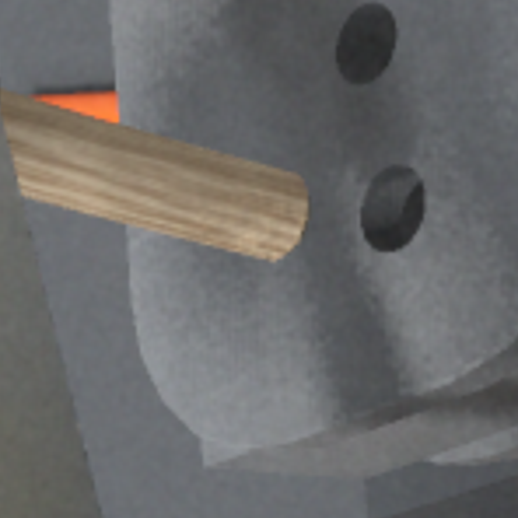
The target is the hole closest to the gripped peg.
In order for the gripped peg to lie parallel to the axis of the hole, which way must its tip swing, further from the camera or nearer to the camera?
Further
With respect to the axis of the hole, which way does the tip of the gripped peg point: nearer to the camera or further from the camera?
Nearer
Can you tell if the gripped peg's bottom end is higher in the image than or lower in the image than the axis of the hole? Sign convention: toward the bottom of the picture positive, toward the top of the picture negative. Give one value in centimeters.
0.2
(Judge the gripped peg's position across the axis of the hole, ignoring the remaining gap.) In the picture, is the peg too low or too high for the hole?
It's too low in the picture.
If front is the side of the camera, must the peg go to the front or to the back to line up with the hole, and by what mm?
To the back, 3 mm.
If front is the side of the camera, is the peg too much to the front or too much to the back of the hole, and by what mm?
Too much to the front, 3 mm.
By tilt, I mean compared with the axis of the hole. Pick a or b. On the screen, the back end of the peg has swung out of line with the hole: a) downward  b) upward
b
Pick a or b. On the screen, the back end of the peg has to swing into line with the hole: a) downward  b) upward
a
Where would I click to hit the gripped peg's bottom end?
[290, 218]
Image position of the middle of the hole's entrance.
[392, 208]
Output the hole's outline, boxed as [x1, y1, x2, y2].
[360, 164, 425, 252]
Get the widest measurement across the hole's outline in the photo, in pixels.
90 px
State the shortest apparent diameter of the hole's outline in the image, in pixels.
63 px
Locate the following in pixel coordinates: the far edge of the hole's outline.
[362, 202]
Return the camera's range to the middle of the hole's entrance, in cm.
13.8 cm
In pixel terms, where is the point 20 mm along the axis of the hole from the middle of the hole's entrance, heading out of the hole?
[214, 169]
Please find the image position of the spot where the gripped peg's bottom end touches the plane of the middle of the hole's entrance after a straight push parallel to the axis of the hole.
[413, 242]
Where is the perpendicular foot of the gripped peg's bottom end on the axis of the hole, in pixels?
[270, 182]
